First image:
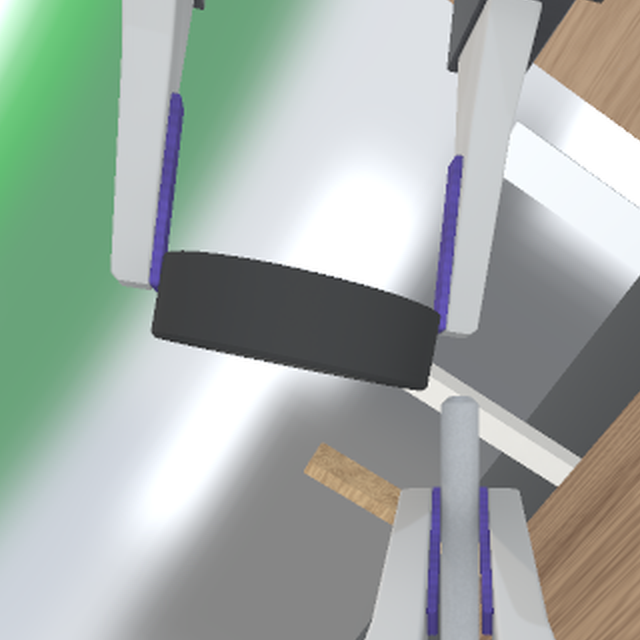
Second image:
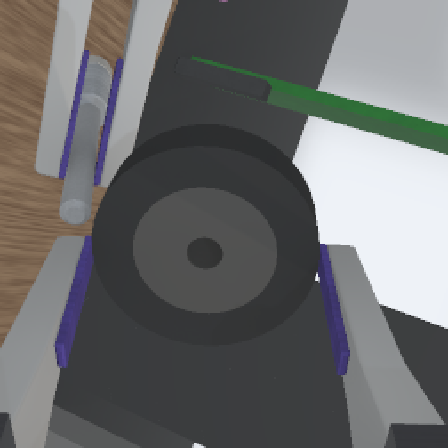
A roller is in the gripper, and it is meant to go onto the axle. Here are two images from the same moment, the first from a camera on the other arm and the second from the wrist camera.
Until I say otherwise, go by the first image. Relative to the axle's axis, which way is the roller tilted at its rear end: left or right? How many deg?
10.6° right
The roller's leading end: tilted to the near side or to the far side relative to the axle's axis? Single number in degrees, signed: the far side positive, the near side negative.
5.2
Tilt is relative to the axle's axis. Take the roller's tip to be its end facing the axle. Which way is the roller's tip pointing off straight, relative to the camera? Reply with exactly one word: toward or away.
away
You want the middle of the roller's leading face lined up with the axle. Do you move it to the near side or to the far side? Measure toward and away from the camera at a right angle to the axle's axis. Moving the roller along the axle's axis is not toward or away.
far side
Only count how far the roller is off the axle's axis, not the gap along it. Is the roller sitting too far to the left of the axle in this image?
Yes
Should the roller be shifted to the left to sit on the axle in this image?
No
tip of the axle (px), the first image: (459, 397)
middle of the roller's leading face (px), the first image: (293, 365)
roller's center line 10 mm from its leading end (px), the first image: (303, 314)
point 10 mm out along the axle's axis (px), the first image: (459, 348)
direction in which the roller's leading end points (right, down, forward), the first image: [-0.19, 0.98, 0.06]
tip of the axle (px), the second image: (74, 215)
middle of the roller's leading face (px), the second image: (209, 223)
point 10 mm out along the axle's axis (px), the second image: (71, 239)
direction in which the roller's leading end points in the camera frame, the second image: [0.07, -0.45, 0.89]
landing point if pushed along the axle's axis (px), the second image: (207, 211)
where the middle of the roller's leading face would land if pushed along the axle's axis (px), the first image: (293, 393)
